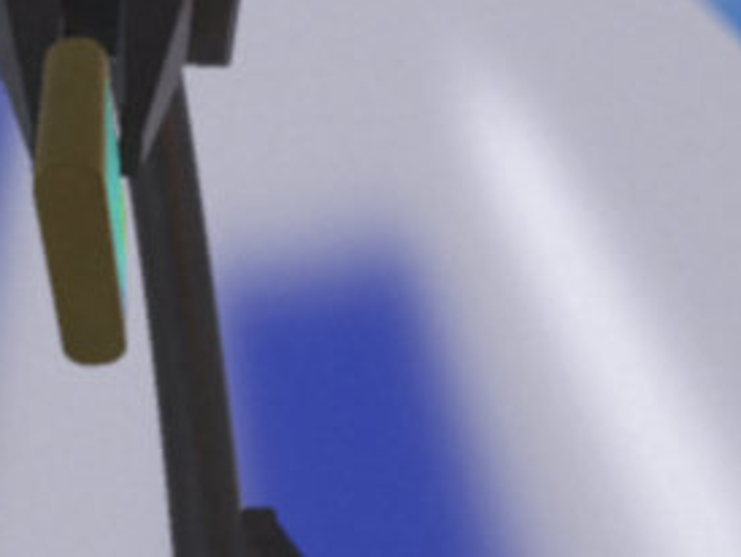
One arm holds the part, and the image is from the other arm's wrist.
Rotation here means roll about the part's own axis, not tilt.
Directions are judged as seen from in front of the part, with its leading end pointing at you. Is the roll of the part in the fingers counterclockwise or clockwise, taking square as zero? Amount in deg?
Counterclockwise, 10 degrees
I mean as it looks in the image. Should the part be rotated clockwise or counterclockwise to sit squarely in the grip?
Clockwise
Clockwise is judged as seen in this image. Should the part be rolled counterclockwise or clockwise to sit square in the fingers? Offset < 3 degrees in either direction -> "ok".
Clockwise
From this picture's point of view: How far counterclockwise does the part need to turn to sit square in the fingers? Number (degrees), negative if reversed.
-10
